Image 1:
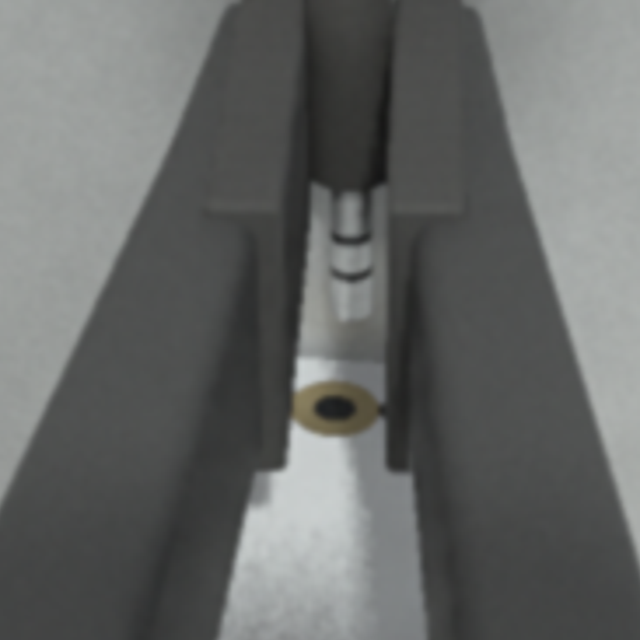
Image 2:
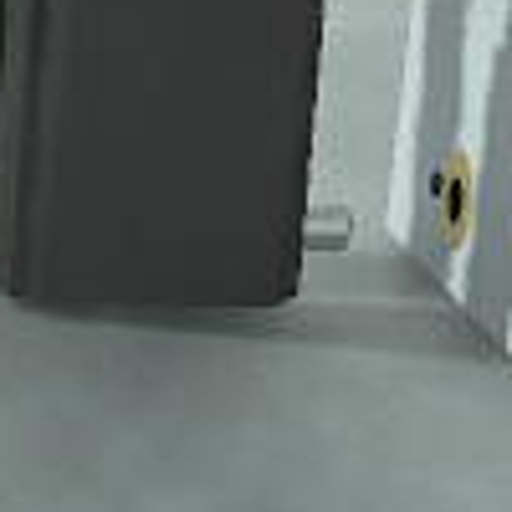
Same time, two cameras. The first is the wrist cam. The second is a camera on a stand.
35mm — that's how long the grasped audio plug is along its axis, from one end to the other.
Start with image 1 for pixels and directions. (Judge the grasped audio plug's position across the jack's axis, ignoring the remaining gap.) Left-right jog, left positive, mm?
0.9 mm

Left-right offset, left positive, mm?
-0.9 mm

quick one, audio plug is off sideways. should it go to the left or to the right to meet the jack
to the left

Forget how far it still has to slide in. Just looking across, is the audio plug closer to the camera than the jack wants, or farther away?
farther away

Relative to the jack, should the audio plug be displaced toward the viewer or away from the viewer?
Toward the viewer

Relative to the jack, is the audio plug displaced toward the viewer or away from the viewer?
Away from the viewer

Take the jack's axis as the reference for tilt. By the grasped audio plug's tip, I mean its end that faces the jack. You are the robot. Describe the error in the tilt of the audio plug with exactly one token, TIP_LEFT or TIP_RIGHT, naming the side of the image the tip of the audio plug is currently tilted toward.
TIP_RIGHT
